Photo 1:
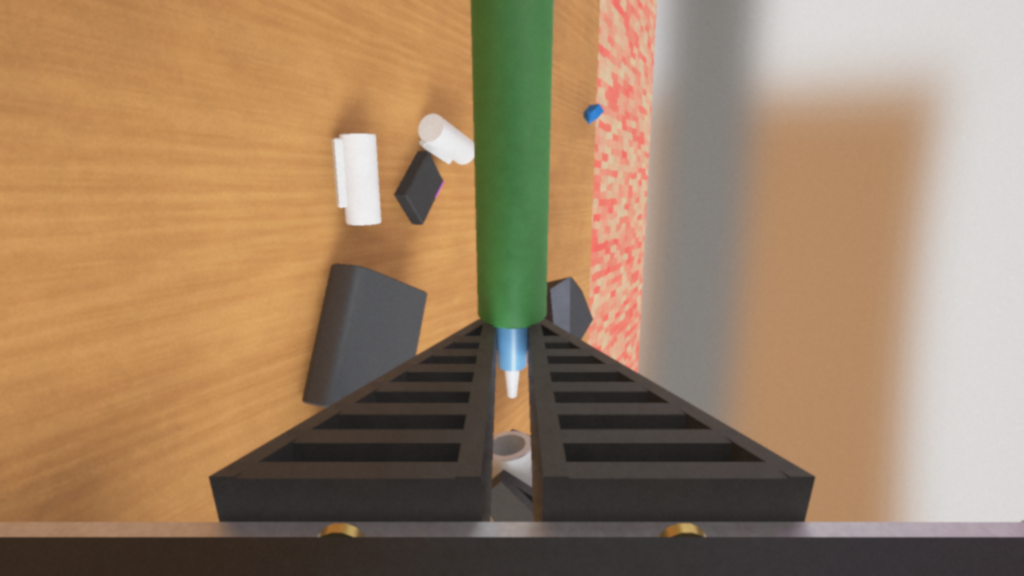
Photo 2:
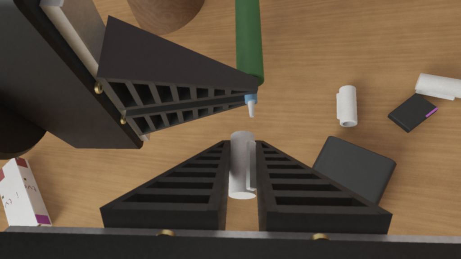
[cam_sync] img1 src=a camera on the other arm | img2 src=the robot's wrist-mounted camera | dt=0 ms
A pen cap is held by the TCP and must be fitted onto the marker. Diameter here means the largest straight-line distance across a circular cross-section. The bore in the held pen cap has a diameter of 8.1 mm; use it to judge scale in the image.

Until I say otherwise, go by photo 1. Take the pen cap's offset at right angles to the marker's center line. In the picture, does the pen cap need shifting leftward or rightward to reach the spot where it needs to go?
It needs shifting rightward.
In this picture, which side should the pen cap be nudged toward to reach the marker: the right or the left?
It should be nudged toward the right.
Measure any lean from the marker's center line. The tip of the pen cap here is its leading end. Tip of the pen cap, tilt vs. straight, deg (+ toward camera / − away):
-3°
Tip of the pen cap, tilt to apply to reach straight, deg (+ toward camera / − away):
3°
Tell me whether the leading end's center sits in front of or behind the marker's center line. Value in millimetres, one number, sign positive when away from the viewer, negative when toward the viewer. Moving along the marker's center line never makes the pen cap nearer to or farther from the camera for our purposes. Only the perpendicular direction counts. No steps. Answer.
-4.6
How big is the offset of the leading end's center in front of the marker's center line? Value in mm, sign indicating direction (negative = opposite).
4.6
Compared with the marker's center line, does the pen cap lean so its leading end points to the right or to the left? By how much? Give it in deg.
Left, 8°
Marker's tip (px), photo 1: (511, 395)
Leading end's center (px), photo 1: (507, 444)
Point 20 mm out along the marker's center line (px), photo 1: (511, 468)
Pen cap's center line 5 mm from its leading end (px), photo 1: (510, 464)
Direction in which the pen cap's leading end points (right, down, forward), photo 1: [-0.14, -0.94, -0.31]
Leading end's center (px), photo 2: (242, 135)
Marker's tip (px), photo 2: (251, 116)
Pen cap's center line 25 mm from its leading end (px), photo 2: (242, 187)
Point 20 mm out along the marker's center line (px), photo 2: (253, 156)
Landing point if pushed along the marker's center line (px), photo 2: (242, 117)
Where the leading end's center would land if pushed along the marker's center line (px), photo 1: (507, 406)
